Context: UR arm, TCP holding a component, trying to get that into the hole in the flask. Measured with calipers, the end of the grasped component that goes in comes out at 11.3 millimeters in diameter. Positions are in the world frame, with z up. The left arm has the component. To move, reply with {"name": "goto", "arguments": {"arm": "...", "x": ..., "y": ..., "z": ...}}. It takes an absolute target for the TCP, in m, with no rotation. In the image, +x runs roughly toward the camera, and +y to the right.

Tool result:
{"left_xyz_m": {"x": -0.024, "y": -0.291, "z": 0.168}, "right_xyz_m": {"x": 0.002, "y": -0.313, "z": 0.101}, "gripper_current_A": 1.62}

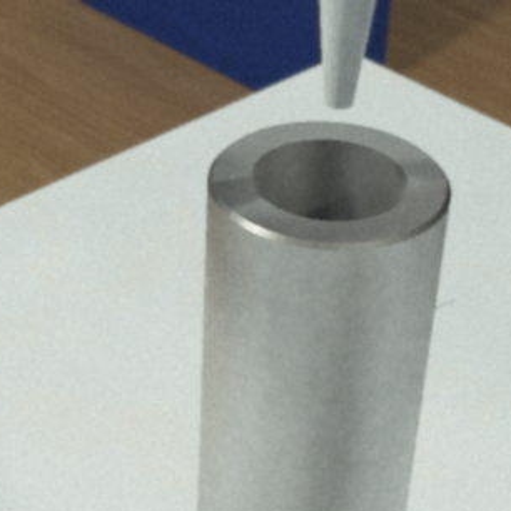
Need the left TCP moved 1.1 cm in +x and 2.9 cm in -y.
{"name": "goto", "arguments": {"arm": "left", "x": -0.013, "y": -0.320, "z": 0.168}}
